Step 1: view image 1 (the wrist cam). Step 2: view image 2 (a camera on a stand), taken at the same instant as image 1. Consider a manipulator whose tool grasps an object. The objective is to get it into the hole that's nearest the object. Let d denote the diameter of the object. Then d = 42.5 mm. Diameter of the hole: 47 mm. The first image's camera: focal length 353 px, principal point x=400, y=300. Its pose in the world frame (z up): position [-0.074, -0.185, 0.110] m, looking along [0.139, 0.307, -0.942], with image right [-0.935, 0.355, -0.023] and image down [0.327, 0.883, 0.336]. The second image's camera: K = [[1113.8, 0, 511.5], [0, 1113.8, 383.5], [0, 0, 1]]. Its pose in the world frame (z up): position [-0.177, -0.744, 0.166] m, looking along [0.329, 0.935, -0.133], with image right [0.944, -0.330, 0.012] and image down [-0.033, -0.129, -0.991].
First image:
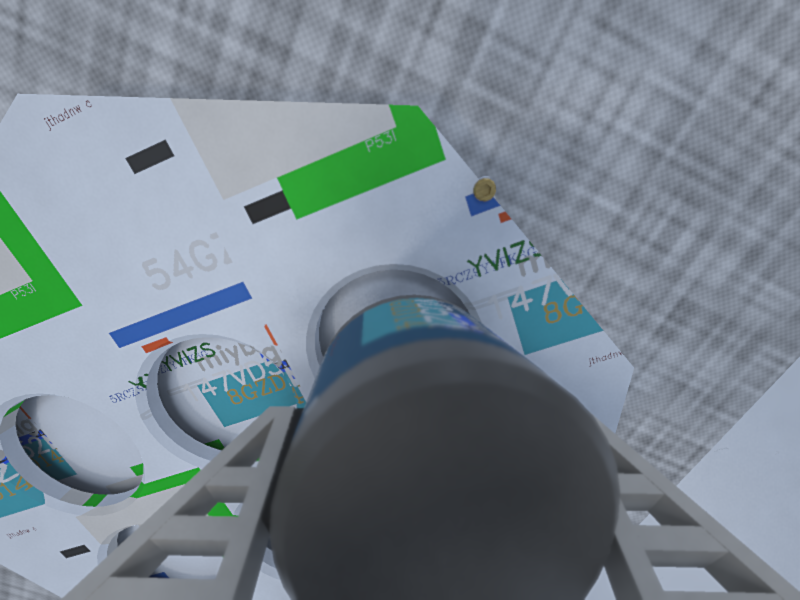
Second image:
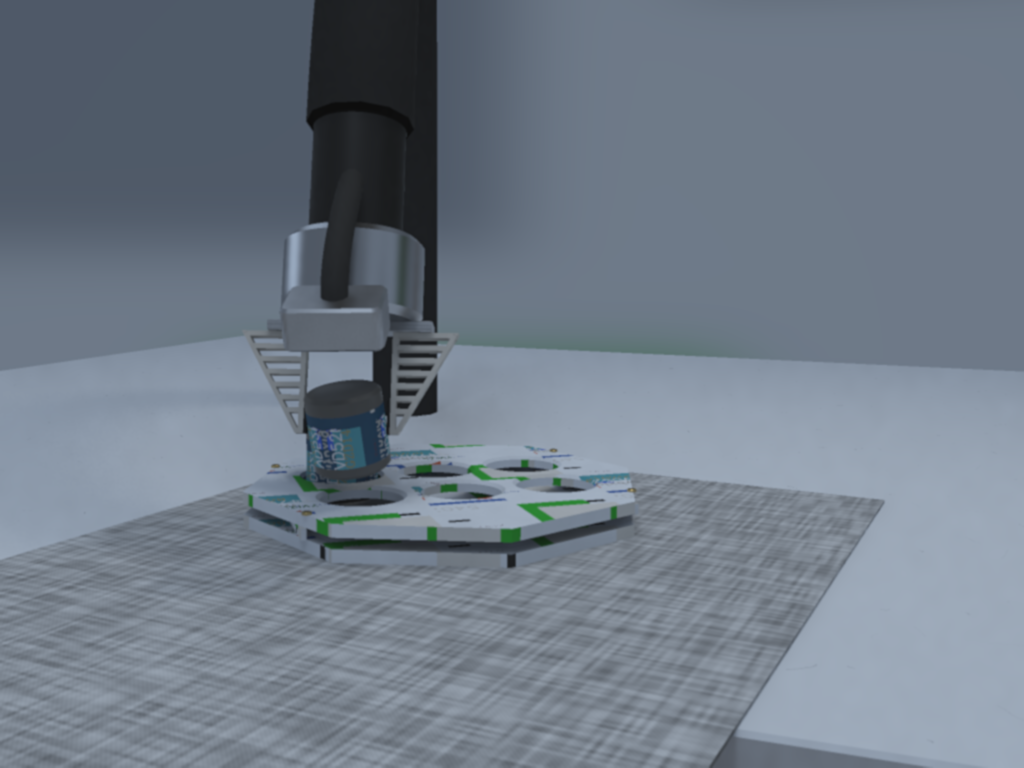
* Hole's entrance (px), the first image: x=395, y=351
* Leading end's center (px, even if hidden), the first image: x=410, y=380
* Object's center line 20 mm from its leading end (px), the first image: x=423, y=424
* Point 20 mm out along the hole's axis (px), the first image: x=392, y=392
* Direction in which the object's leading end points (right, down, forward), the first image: [-0.09, -0.18, 0.98]
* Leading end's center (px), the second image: x=353, y=467
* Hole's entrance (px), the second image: x=361, y=495
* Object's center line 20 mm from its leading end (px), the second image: x=348, y=433
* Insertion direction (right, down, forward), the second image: [-0.01, 0.99, 0.13]
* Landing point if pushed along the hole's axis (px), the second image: x=353, y=495
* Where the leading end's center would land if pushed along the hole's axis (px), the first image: x=410, y=348
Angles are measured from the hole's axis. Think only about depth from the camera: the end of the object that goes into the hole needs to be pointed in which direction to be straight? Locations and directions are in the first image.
Toward the camera
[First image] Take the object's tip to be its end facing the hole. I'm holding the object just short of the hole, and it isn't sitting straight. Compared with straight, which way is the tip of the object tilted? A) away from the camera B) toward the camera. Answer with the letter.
A
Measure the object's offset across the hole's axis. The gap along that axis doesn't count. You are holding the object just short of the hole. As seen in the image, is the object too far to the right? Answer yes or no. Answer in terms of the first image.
Yes
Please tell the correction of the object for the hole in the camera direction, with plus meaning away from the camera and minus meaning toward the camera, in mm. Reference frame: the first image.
+1.0 mm
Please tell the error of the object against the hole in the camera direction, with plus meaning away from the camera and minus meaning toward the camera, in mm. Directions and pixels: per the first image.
-1.0 mm
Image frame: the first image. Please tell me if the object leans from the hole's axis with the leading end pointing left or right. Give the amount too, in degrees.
Left, 6.0°
